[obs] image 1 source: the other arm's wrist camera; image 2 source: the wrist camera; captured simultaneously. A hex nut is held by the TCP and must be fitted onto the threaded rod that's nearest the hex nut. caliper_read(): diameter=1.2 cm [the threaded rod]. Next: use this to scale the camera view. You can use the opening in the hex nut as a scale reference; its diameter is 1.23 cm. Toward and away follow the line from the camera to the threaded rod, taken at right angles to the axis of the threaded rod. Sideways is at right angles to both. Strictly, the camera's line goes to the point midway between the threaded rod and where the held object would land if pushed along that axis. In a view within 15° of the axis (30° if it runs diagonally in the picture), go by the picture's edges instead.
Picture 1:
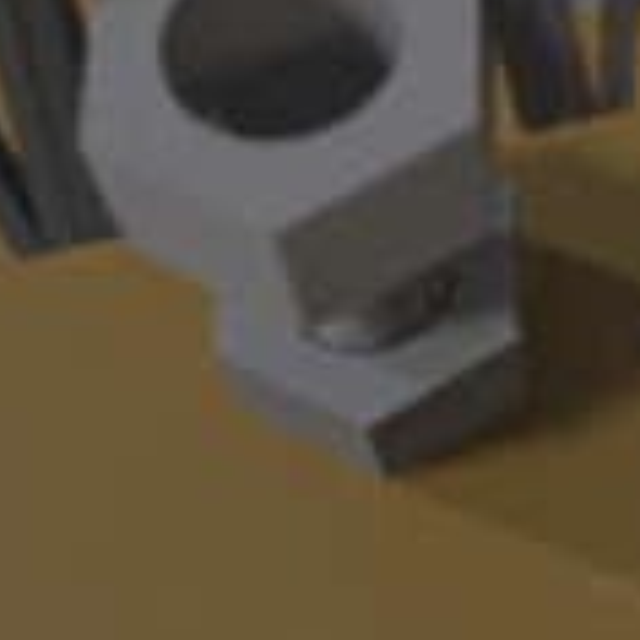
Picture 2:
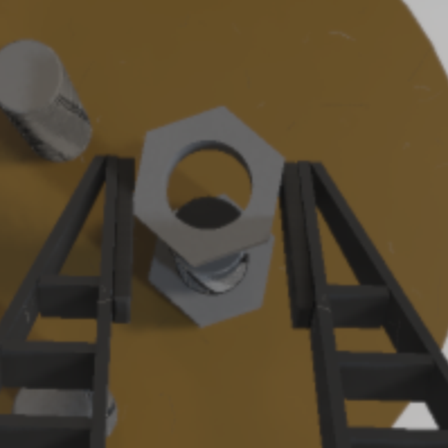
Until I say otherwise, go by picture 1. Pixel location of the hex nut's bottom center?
(314, 148)
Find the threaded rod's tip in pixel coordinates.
(300, 58)
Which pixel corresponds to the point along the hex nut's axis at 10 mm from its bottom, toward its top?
(281, 38)
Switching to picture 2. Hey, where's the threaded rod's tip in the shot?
(208, 235)
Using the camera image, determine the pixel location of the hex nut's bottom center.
(209, 192)
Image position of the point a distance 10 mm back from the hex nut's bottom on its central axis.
(207, 184)
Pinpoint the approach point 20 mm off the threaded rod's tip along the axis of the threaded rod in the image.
(204, 212)
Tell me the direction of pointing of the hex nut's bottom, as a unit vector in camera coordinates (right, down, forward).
[0.10, 0.11, 0.99]
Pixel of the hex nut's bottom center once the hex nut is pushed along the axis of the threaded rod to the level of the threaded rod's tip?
(209, 193)
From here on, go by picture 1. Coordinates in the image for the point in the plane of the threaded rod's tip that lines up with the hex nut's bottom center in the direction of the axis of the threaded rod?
(317, 157)
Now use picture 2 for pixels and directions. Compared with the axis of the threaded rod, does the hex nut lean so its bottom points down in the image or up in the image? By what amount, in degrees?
5 degrees up
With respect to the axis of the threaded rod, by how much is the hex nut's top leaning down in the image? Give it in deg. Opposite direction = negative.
5
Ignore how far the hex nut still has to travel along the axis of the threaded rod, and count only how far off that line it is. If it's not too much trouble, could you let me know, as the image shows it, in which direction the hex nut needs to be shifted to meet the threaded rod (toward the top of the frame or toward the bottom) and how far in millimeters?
Toward the bottom of the frame, 6.1 mm
